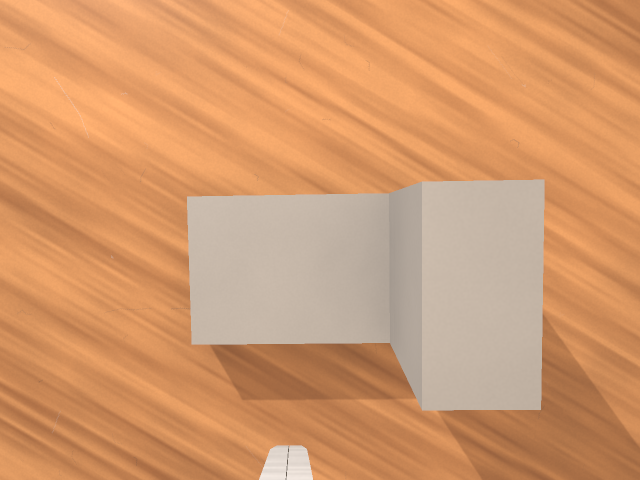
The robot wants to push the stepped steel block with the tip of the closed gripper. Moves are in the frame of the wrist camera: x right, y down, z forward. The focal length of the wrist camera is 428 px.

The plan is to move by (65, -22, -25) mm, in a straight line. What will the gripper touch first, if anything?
Nothing

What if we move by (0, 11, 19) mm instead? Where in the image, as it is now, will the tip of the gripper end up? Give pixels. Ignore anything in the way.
(294, 458)

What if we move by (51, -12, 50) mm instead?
(440, 350)
